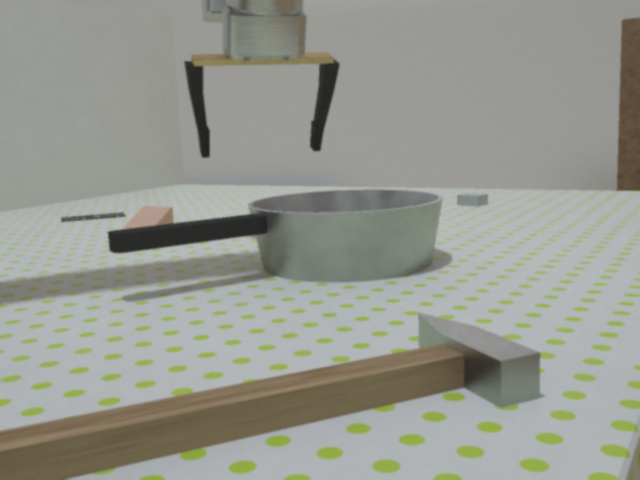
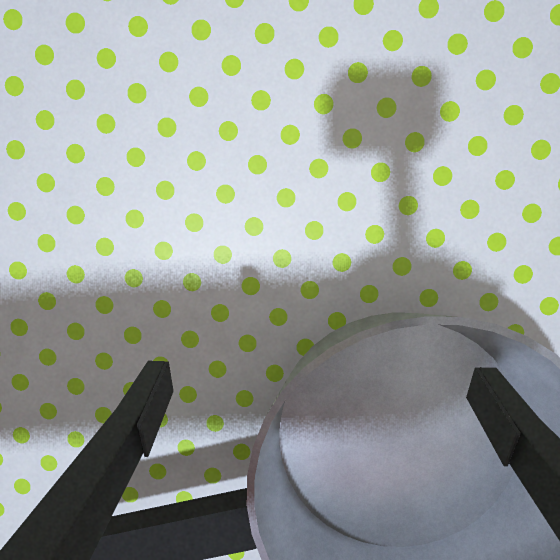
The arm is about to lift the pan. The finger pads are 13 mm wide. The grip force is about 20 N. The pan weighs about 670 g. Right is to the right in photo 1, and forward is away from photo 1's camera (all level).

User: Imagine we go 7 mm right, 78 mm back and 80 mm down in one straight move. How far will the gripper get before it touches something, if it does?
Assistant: About 106 mm
